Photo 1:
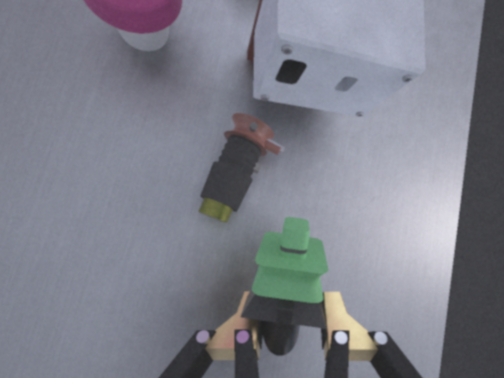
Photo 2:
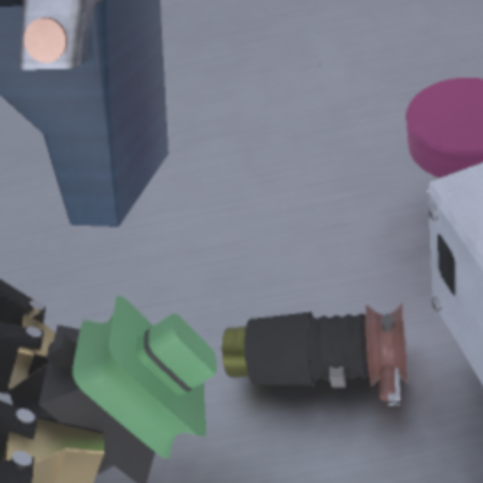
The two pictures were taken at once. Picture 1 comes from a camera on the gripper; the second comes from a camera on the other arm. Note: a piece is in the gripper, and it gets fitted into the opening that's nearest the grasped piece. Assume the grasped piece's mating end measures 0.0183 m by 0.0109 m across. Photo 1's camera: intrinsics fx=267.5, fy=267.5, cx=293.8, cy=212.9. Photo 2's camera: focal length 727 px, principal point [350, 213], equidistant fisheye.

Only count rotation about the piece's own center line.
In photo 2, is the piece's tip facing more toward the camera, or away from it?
Toward
